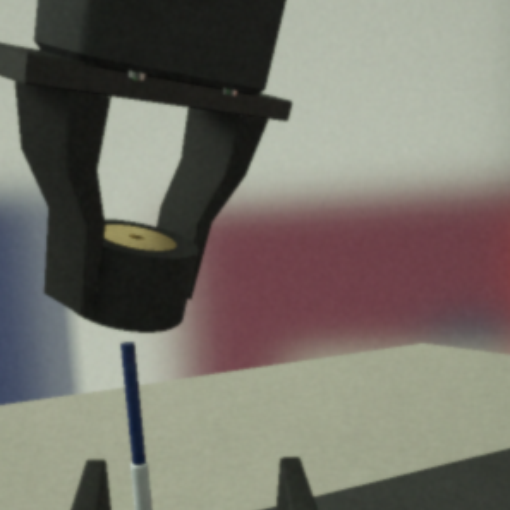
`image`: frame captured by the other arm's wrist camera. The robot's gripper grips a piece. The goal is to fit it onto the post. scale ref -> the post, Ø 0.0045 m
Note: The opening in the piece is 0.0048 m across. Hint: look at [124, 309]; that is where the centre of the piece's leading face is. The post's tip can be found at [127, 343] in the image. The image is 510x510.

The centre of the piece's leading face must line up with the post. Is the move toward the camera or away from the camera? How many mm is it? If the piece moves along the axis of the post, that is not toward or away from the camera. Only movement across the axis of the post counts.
Hard to tell from this view: probably between 10 mm toward and 0 mm. A closer look or another angle would help.
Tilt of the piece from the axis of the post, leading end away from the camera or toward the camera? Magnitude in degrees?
away, 12 degrees
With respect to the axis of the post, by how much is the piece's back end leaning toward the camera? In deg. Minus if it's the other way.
12
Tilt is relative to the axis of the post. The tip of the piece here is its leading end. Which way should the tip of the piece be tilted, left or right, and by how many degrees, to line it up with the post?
Right, 14 degrees
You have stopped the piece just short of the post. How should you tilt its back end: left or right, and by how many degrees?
Left, 14°
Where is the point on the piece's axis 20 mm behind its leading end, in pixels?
[135, 243]
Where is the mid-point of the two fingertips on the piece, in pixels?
[121, 296]
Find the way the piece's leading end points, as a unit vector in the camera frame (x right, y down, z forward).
[-0.20, 0.88, 0.44]
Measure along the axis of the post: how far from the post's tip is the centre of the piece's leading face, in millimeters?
10 mm
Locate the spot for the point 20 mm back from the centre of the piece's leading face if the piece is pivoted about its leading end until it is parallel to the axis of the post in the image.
[117, 240]
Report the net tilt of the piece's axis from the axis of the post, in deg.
19 degrees
